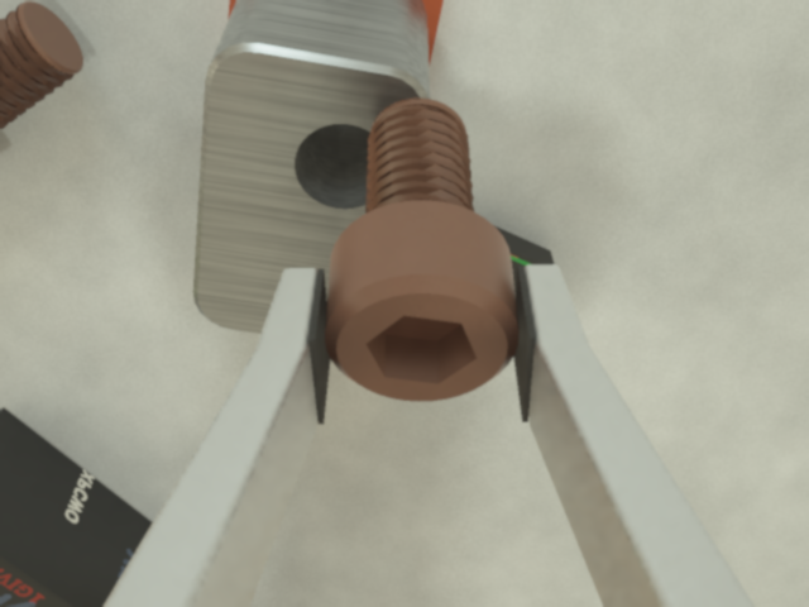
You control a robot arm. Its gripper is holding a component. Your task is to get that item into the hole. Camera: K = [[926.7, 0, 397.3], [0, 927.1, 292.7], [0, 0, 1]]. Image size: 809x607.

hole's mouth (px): [342, 167]
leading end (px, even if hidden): [418, 136]
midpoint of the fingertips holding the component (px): [421, 309]
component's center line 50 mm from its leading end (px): [421, 328]
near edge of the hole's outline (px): [344, 123]
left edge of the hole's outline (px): [294, 164]
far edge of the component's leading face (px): [414, 172]
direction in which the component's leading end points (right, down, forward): [0.00, -0.73, 0.68]
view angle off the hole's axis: 30°
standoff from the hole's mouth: 4 mm
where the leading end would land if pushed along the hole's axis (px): [418, 126]
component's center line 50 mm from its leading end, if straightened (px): [420, 288]
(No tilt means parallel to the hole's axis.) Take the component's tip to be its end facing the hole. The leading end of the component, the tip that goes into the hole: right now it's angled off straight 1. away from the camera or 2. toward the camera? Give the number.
2
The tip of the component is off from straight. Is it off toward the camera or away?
toward
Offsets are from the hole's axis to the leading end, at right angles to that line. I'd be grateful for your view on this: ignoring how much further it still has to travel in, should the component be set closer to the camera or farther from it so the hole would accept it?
farther
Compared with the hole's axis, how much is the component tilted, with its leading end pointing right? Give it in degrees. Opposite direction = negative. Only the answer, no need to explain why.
-1
